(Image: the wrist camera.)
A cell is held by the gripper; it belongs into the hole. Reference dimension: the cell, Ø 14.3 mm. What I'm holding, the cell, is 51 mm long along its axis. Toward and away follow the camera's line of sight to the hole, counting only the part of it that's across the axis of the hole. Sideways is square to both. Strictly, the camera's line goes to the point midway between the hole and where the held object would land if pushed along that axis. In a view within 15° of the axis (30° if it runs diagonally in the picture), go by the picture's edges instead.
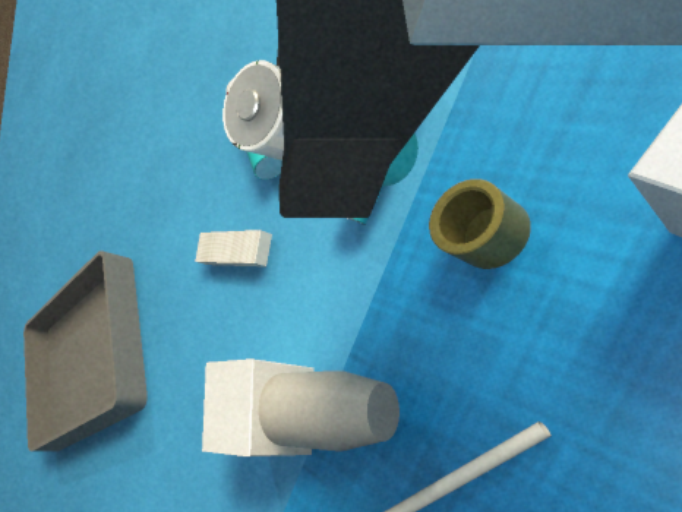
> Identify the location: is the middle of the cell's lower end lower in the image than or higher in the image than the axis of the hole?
higher
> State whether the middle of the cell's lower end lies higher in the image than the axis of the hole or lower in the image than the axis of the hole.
higher
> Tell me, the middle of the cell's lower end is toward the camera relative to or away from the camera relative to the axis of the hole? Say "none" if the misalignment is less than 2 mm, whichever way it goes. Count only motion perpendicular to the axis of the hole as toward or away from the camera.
away
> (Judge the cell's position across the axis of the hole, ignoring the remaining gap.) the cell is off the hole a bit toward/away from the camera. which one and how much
away, 5.6 mm
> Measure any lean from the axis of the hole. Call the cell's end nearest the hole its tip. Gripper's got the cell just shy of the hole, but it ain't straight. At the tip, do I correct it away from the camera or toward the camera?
Toward
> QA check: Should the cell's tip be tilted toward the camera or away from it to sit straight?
The tip should be tilted 11° toward the camera.
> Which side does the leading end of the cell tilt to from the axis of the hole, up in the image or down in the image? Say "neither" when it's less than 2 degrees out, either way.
up
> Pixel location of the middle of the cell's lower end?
(390, 155)
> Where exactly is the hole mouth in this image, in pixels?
(463, 216)
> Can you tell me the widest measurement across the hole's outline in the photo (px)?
60 px
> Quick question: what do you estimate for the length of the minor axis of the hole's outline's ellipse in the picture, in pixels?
46 px
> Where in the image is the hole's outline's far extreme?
(444, 204)
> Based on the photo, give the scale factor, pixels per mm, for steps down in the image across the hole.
4.0
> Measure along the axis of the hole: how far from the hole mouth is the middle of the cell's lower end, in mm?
34.1 mm
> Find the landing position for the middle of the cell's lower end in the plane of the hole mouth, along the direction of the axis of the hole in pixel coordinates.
(455, 198)
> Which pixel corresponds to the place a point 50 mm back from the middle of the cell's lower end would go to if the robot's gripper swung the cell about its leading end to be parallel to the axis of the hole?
(236, 54)
